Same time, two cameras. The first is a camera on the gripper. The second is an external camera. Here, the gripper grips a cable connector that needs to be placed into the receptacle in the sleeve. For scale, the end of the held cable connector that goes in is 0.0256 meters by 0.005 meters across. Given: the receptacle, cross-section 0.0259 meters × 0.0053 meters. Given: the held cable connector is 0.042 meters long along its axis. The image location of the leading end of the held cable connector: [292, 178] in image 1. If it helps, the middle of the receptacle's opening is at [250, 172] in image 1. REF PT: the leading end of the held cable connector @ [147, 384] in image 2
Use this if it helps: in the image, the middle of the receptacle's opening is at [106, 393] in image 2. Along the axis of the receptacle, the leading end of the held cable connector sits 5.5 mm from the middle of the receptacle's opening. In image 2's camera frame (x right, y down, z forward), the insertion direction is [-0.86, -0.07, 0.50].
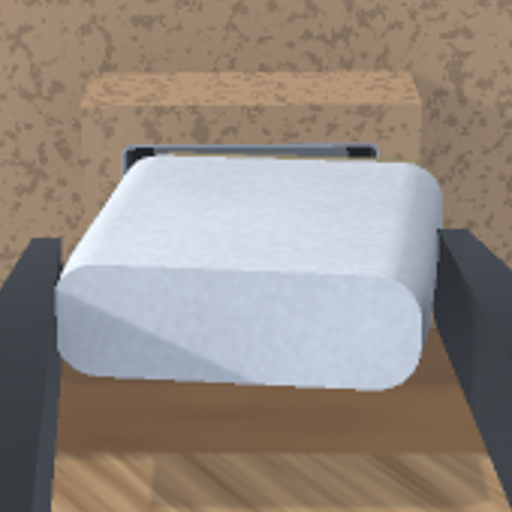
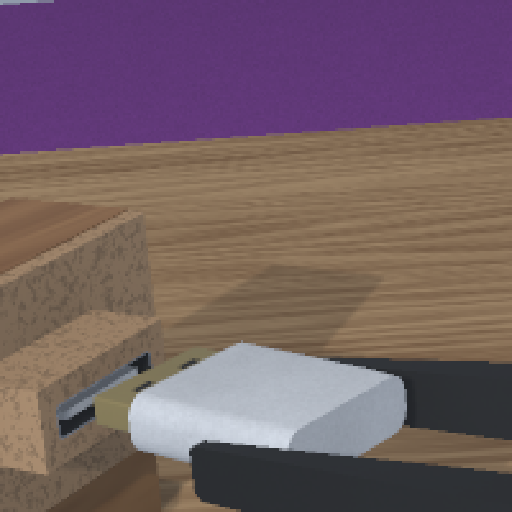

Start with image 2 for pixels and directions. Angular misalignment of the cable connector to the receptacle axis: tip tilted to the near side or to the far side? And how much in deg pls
7 degrees to the far side
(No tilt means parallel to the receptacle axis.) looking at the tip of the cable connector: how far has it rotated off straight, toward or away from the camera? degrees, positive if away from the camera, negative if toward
+7°
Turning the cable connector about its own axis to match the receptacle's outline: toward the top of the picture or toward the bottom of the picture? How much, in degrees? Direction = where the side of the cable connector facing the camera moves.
0 degrees
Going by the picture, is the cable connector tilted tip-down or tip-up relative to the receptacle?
tip-up
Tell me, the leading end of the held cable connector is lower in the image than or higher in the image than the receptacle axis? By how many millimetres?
2.6 mm higher
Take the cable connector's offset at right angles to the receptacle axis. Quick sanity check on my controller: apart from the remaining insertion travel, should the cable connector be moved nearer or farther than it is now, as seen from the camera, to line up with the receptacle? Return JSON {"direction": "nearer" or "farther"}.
{"direction": "nearer"}
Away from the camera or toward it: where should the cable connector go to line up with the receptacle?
Toward it
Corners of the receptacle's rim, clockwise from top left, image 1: [124, 148], [376, 146], [375, 195], [126, 197]
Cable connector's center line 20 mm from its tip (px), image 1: [268, 240]
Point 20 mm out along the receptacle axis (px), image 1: [251, 231]
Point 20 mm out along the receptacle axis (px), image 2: [206, 409]
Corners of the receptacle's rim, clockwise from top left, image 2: [57, 407], [148, 351], [152, 381], [60, 438]
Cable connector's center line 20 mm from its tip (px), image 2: [238, 405]
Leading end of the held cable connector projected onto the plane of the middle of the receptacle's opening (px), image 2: [120, 380]
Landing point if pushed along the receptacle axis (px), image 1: [291, 164]
